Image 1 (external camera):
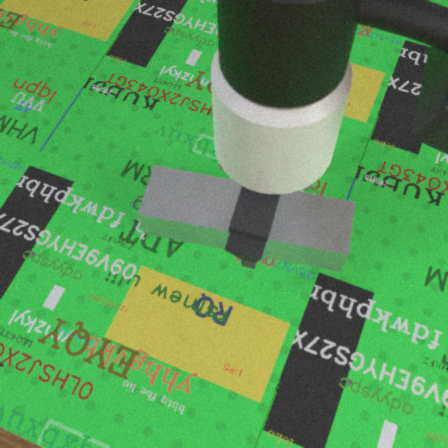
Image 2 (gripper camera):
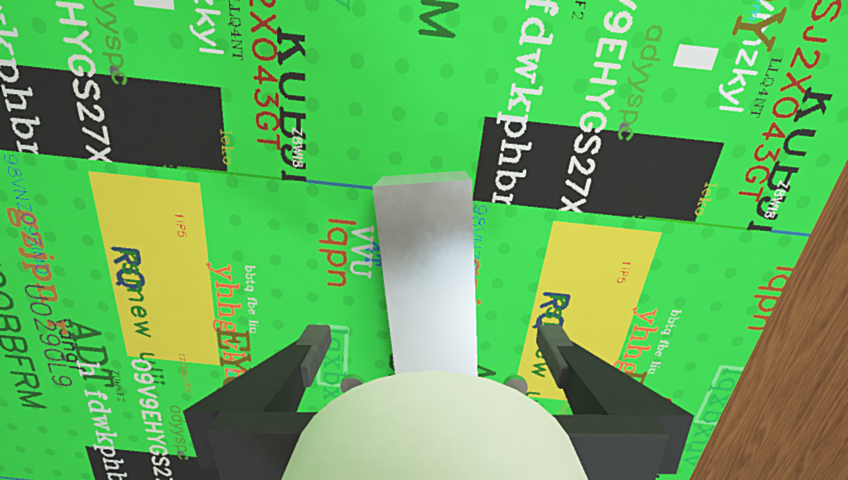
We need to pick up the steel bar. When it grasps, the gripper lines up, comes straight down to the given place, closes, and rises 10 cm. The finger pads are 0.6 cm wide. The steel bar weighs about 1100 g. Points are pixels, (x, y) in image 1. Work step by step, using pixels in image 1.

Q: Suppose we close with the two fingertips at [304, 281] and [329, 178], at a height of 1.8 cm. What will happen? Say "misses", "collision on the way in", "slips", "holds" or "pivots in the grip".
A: Way in: clear.
The fingers overlap it by 1.0 cm from their tips.
Width at the pads: 3.7 cm
Once gripped, the pads press on it about 5° from head-on.
Weight: about 1100 g
Center of mass: [246, 218], 4.6 cm horizontally from the middle of where it's gripped
That's more twist than the pads can resist.
Answer: pivots in the grip
